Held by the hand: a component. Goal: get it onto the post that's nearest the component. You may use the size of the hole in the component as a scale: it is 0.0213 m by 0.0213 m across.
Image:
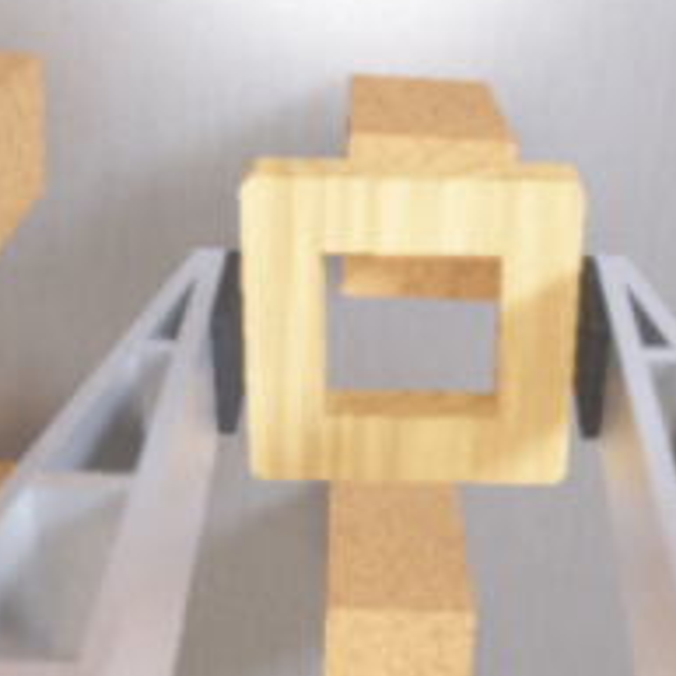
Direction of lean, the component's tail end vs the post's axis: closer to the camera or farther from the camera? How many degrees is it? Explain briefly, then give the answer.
Leading end at (410, 313)
10 mm back along its center line: (410, 346)
If it were straight, that would be at (414, 340)
The difference has a component of 5.4 px farther from the camera
At about 8.04 px/mm, that's 5.4 / 8.04 = 0.7 mm
Its tail end leans asin(0.7 / 10) = 4° that way, so its leading end points closer to the camera
Answer: Farther, 4°
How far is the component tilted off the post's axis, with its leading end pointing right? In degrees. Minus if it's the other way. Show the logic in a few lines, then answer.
Leading end at (410, 313)
10 mm back along its center line: (410, 346)
If it were straight, that would be at (414, 340)
The difference has a component of 4.6 px left
At about 8.53 px/mm, that's 4.6 / 8.53 = 0.5 mm
Its tail end leans asin(0.5 / 10) = 3° that way, so its leading end points right
Answer: 3
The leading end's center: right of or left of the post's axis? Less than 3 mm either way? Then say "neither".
Left
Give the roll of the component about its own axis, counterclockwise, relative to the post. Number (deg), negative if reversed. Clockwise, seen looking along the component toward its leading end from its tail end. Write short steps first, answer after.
Across its leading end, its midline runs from (252, 310) to (568, 315)
Matched to the post, that would run from (252, 303) to (567, 322)
So it's rolled about 3° counterclockwise
Answer: 3
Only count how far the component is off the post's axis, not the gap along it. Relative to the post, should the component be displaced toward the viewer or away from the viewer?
Toward the viewer
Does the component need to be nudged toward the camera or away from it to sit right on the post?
Toward it
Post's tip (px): (428, 220)
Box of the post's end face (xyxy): [342, 133, 516, 302]
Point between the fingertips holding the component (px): (410, 308)
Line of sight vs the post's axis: 15°
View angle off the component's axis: 23°
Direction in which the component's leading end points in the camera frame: [-0.01, -0.44, 0.90]
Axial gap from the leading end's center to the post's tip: 3.4 mm
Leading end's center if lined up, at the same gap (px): (429, 227)
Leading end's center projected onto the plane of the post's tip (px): (409, 304)
